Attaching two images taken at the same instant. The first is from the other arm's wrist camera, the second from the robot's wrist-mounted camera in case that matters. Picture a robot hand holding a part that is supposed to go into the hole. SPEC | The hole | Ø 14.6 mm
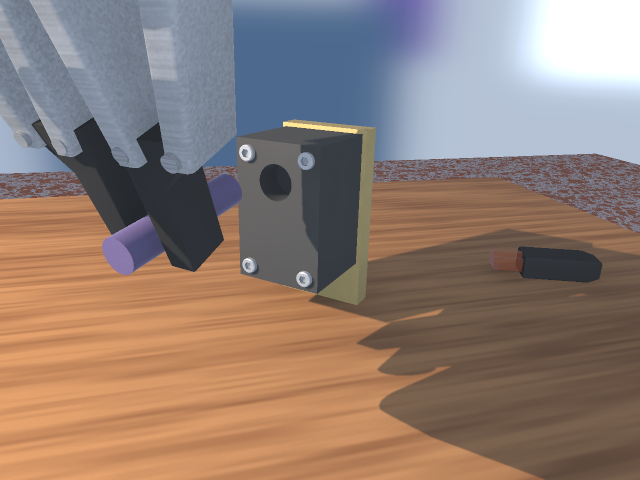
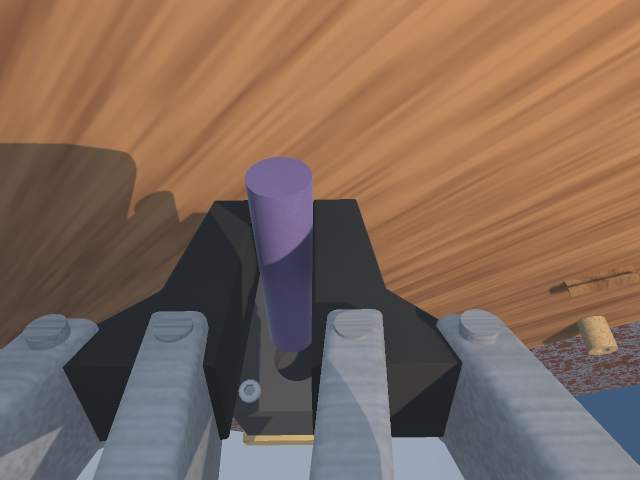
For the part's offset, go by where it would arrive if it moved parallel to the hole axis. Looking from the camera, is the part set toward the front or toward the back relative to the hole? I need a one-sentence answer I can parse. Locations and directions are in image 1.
It is set toward the front.
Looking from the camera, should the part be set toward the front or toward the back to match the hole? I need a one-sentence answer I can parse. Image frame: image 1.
It should be set toward the back.
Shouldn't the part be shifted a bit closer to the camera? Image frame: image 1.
No
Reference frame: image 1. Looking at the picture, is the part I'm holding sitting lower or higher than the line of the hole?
higher
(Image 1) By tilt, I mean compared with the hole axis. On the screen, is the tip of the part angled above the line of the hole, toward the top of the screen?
Yes
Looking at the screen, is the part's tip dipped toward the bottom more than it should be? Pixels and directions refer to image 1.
No
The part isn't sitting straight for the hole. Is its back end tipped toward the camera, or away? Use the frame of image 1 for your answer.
Away
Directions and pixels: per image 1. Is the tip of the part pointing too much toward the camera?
Yes
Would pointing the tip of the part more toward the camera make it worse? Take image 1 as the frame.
Yes
